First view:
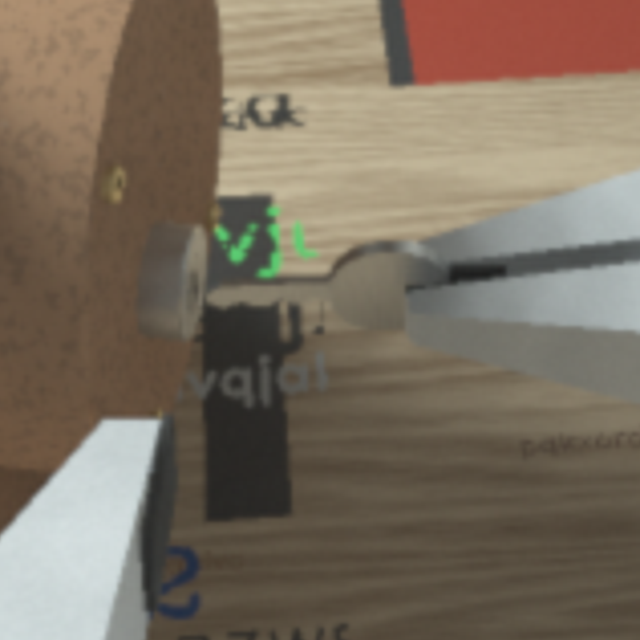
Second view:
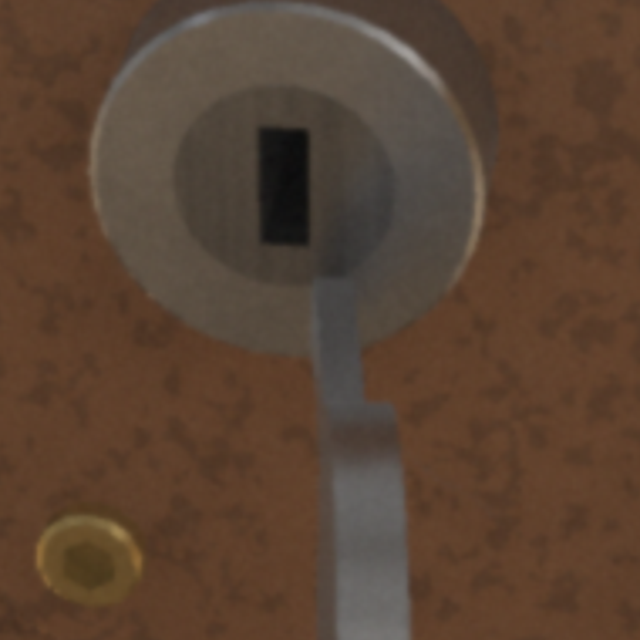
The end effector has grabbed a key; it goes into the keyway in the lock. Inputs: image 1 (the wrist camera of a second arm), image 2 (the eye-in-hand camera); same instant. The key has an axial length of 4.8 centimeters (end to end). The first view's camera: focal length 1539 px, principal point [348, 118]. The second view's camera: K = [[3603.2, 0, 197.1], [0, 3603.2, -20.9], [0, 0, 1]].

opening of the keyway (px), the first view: [194, 283]
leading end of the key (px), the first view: [207, 294]
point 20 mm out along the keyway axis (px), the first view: [295, 295]
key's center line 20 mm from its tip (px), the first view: [307, 290]
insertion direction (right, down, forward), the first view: [-0.99, -0.10, 0.11]
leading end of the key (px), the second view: [330, 305]
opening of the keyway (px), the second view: [284, 186]
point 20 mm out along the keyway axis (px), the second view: [225, 363]
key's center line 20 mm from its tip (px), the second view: [345, 488]
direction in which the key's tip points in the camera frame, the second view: [0.00, -0.39, 0.92]
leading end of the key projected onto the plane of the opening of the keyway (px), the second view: [334, 293]
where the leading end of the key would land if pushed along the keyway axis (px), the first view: [200, 293]
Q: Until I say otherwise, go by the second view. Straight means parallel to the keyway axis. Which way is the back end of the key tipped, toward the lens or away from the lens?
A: Toward the lens
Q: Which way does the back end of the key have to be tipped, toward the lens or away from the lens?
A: Away from the lens
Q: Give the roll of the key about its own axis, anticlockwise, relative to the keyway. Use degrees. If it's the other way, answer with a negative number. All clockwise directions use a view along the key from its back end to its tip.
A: -1
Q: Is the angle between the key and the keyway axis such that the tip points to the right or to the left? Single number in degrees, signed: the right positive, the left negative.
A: -9
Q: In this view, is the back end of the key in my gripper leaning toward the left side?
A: No
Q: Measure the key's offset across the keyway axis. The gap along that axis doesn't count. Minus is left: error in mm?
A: 4.5 mm
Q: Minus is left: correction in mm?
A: -4.5 mm
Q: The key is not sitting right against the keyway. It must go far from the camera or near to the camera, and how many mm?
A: Near to the camera, by 5.6 mm.
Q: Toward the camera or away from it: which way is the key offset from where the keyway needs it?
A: Away
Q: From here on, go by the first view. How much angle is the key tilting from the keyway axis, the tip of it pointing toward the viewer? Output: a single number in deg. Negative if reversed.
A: 5
